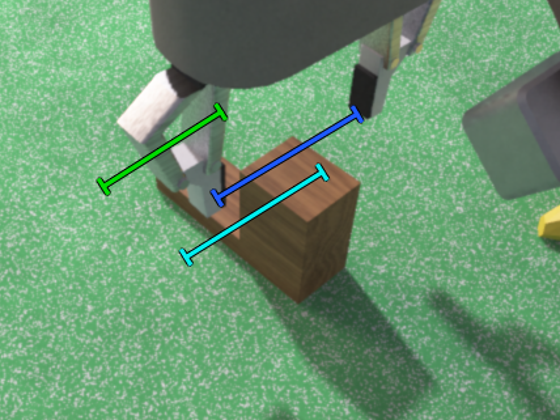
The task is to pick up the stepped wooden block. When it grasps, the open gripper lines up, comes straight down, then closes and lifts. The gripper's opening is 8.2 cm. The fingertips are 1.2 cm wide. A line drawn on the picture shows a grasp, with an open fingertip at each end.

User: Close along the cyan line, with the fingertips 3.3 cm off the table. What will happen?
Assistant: It's held firmly, and lifts cleanly.
